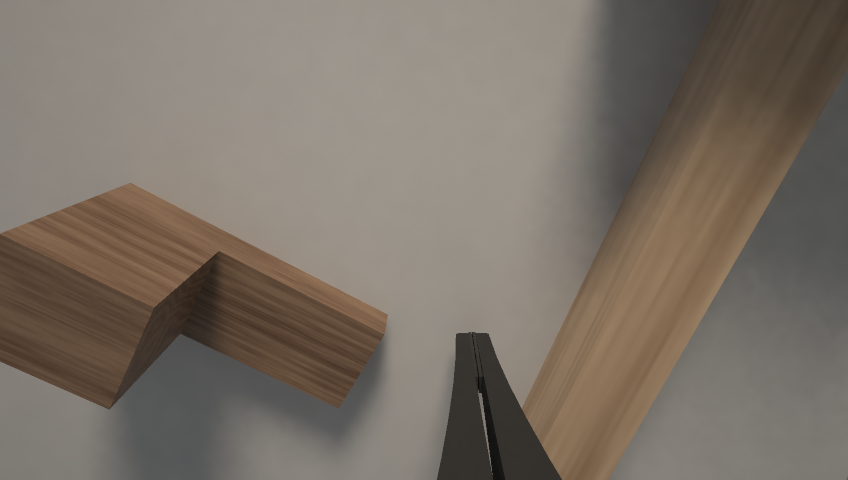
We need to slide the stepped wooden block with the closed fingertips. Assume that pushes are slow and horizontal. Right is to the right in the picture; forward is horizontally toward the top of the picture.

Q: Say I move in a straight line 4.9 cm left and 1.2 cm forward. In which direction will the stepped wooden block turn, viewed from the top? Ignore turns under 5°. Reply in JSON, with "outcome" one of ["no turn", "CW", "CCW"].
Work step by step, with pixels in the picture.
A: The push goes from (471, 339) to (300, 300).
In the picture, it goes mostly left.
The center of mass is at (175, 296). Projected to the push's height, it's at (198, 275).
The push's line passes through the center of mass.
Pushing left, through the center of mass, slides it with almost no turn.
Answer: {"outcome": "no turn"}

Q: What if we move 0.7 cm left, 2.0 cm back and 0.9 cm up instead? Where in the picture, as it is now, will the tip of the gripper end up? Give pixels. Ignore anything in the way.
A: (447, 415)
